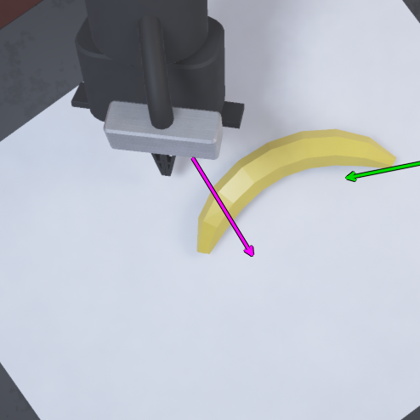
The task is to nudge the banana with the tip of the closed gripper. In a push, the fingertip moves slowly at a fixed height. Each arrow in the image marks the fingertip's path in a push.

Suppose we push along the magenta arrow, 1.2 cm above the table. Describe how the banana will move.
It slides, and turns counterclockwise by about 35° (seen from above).
